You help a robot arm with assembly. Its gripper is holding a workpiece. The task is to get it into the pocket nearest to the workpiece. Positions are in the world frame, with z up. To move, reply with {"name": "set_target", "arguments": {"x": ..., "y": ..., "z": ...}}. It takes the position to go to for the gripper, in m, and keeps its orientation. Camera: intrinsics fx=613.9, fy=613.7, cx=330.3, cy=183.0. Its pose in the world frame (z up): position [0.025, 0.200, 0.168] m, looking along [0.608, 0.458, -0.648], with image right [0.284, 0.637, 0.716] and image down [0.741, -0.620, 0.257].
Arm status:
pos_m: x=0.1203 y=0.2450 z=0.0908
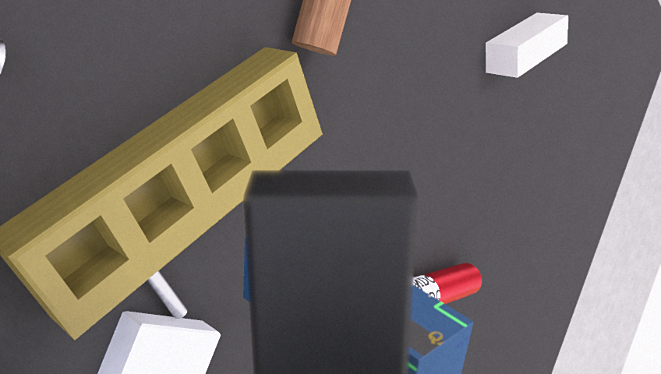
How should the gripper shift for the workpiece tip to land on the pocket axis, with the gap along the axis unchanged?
{"name": "set_target", "arguments": {"x": 0.1280, "y": 0.2474, "z": 0.0908}}
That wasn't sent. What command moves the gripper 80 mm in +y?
{"name": "set_target", "arguments": {"x": 0.1203, "y": 0.3250, "z": 0.0908}}
